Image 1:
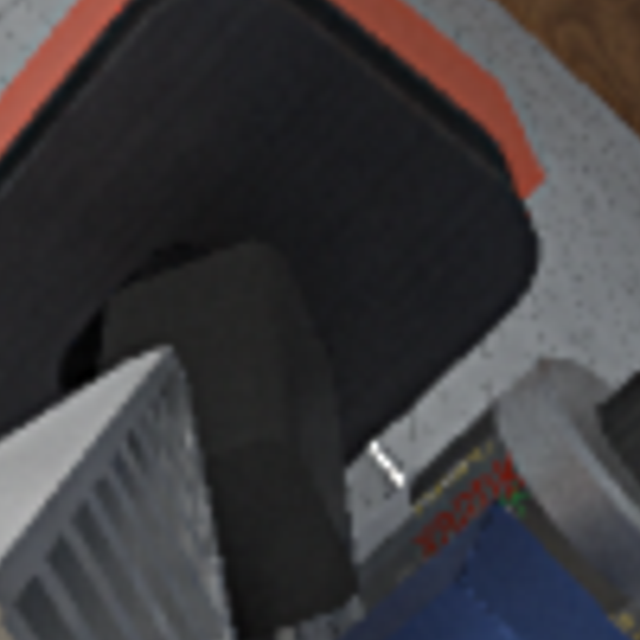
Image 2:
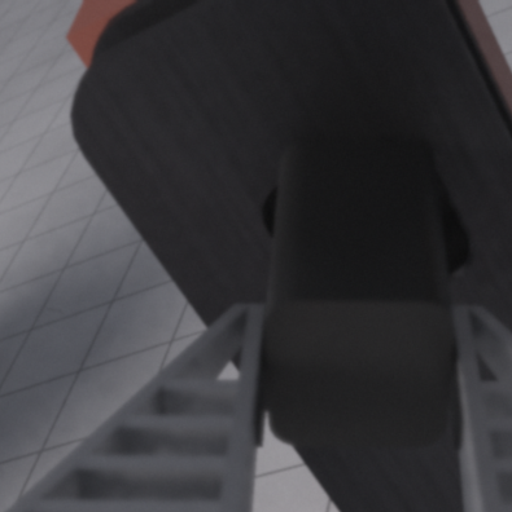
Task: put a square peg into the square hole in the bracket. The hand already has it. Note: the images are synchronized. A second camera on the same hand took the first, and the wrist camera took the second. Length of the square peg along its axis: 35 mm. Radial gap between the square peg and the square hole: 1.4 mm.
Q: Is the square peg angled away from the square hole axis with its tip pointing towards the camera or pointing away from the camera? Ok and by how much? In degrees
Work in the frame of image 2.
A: 0°
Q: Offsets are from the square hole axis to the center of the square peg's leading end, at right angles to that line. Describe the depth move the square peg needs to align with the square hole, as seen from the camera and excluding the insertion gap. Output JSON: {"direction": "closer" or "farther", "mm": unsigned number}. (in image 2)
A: {"direction": "farther", "mm": 3.8}
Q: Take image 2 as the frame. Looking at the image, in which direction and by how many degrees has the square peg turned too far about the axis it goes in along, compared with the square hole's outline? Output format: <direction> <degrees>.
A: clockwise 28
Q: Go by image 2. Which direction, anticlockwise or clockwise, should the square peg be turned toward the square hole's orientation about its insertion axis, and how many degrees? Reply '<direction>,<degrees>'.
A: anticlockwise,28
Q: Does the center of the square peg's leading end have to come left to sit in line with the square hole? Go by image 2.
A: No
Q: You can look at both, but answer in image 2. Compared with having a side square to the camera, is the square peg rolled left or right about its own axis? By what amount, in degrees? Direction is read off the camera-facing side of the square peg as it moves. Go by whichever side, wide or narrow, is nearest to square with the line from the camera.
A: Right, 1°
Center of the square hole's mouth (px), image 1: (192, 366)
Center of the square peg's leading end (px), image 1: (219, 342)
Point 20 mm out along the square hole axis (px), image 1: (191, 476)
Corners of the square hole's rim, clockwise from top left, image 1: (175, 231), (342, 353), (207, 487), (44, 379)
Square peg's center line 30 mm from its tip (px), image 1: (222, 516)
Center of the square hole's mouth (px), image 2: (369, 233)
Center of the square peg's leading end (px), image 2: (357, 208)
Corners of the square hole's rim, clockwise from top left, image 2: (253, 201), (409, 129), (481, 264), (333, 326)
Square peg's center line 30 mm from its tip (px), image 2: (358, 347)
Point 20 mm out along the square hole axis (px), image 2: (371, 321)
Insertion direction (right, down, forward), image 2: [0.01, -0.59, 0.80]
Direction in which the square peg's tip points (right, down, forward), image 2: [0.01, -0.59, 0.80]
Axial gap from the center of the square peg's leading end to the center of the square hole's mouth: 0.1 mm
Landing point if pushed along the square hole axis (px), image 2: (357, 207)
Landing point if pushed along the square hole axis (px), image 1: (219, 341)
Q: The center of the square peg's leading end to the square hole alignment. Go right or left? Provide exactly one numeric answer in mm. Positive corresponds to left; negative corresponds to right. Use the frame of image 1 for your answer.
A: 2.8
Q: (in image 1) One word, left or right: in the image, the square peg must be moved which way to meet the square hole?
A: left
